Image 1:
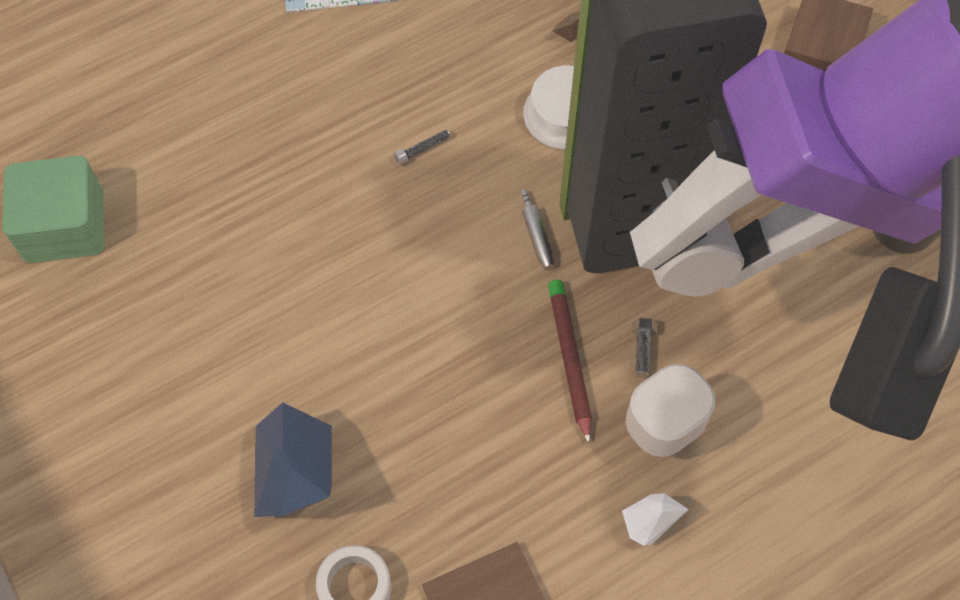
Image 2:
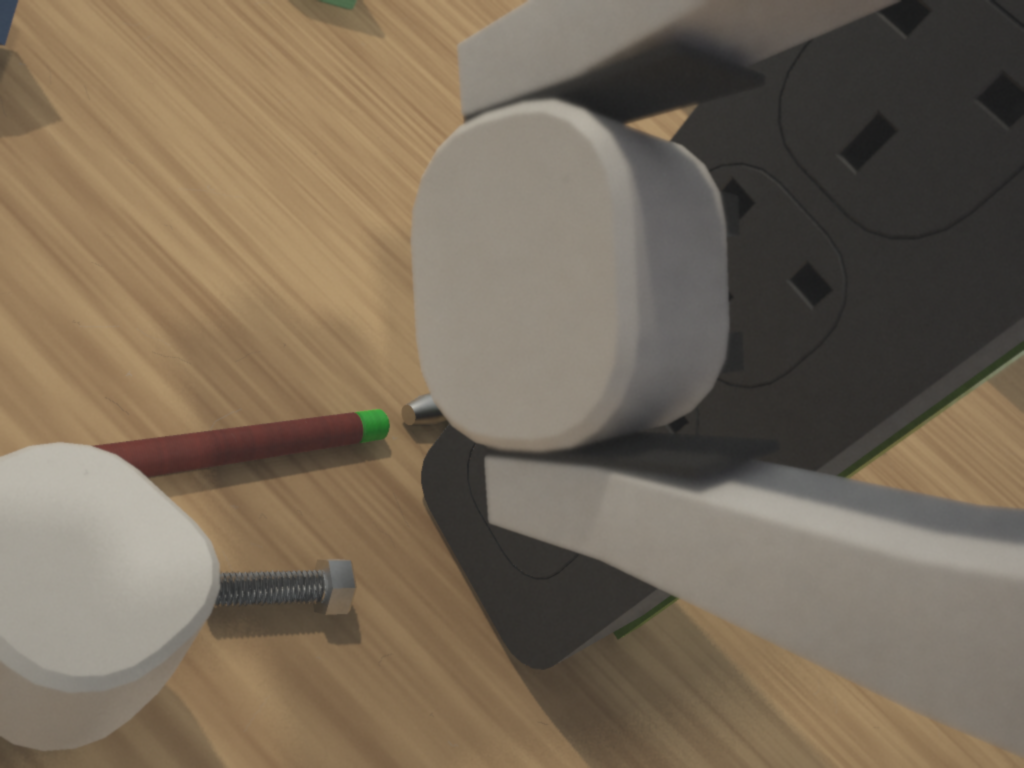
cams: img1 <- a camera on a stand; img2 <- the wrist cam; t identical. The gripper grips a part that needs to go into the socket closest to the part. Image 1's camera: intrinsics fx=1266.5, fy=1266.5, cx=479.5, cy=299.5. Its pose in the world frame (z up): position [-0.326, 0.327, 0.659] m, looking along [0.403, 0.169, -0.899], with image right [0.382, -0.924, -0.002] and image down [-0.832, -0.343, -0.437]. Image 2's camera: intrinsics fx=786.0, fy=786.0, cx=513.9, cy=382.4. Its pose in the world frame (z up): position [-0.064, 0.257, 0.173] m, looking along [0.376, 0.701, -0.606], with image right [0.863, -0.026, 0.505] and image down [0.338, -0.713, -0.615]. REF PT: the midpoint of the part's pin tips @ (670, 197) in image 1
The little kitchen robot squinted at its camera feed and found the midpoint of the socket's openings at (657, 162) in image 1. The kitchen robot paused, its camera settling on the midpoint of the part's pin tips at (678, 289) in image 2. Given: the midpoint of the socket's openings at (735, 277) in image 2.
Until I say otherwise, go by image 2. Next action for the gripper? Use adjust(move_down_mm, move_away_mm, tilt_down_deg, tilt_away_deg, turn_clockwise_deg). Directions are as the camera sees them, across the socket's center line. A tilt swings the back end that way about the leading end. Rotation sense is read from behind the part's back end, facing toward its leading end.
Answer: adjust(-1.5, 0.4, 3, 6, -39)
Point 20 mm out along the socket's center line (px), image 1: (667, 195)
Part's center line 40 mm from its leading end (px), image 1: (696, 261)
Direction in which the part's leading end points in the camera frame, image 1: [-0.23, -0.82, 0.53]
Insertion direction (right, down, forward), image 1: [-0.21, -0.88, 0.43]
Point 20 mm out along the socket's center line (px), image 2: (678, 280)
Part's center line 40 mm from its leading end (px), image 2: (540, 282)
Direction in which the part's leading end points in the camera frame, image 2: [0.62, -0.07, 0.78]
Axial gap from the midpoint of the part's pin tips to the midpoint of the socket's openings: 20.9 mm
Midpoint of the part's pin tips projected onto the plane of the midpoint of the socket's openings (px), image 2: (738, 285)
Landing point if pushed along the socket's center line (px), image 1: (659, 162)
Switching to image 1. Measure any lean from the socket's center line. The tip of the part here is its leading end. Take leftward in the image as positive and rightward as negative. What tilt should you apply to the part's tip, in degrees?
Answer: -3°
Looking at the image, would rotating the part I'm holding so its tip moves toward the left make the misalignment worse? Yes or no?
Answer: Yes
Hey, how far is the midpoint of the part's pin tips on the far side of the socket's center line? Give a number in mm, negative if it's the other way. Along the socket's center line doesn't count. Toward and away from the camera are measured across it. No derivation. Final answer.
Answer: 1.1
